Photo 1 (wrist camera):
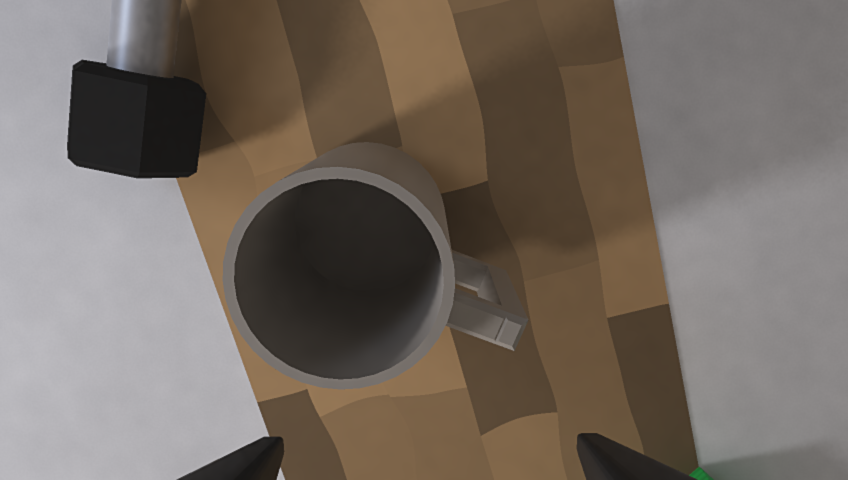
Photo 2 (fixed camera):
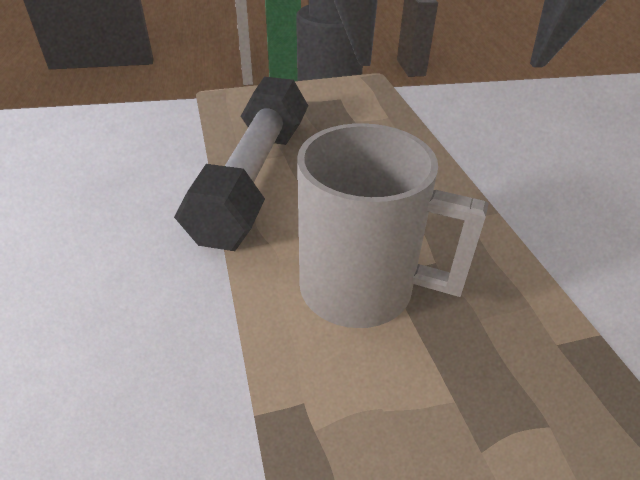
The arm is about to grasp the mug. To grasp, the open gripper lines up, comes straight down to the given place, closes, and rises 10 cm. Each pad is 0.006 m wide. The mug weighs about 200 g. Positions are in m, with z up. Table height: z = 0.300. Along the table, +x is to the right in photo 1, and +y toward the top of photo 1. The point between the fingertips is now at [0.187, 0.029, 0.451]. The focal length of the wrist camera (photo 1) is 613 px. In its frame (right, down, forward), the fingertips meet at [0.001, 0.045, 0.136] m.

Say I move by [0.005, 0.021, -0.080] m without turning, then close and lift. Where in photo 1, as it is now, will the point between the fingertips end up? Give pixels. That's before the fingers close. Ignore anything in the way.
[442, 259]

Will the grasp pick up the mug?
Yes.
